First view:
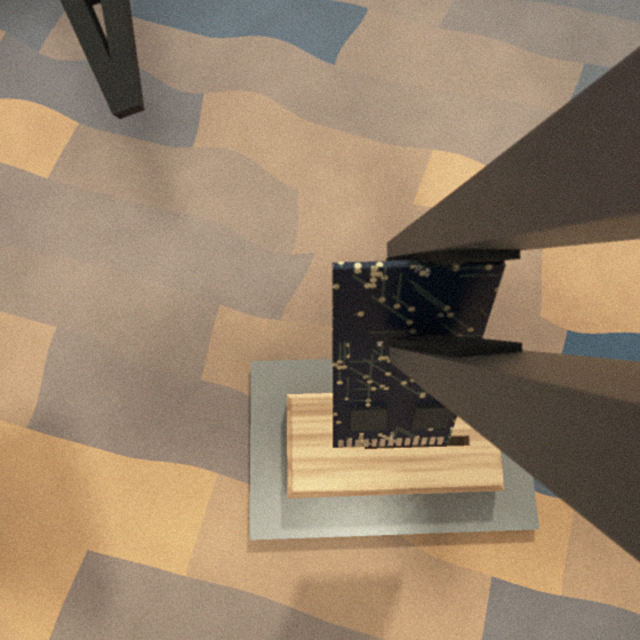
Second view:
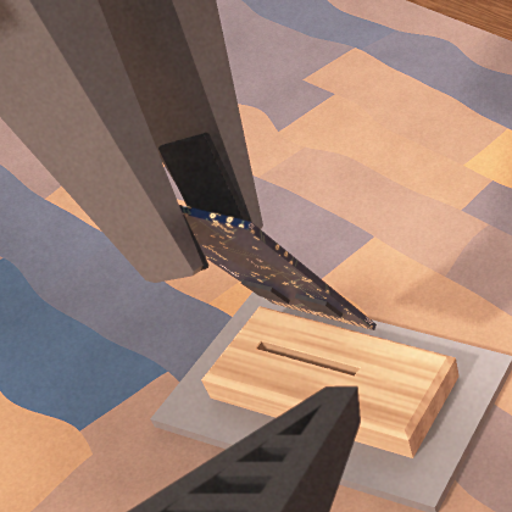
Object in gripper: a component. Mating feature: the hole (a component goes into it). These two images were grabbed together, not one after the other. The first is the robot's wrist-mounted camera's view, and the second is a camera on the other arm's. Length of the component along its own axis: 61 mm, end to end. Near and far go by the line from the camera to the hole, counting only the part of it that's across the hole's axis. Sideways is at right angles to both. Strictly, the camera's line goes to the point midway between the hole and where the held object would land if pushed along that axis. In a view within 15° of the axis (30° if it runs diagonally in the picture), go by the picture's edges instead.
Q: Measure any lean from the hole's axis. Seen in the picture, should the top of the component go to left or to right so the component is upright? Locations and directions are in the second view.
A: right
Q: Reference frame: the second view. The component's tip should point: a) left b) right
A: a
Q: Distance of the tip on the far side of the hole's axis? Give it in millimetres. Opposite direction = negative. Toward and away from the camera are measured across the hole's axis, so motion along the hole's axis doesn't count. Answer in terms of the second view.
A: -6.5
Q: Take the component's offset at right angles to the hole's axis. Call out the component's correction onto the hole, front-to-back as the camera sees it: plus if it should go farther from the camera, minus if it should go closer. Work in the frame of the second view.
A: +6.5 mm
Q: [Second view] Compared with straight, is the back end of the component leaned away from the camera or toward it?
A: Toward the camera
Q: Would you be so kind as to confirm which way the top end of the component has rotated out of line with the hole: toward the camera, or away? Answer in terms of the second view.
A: Toward
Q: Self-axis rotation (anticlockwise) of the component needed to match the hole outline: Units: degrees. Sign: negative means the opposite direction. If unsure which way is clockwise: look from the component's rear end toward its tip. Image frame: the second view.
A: 0
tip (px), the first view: [390, 443]
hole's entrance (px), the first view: [416, 442]
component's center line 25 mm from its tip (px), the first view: [399, 386]
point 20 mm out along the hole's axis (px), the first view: [430, 440]
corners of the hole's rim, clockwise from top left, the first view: [364, 438], [468, 435], [469, 445], [364, 449]
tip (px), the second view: [324, 314]
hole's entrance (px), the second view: [307, 357]
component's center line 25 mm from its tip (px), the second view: [275, 278]
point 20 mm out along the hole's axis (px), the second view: [287, 303]
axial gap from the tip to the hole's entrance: 19.3 mm
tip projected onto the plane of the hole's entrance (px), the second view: [340, 365]
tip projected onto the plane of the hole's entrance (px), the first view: [381, 444]
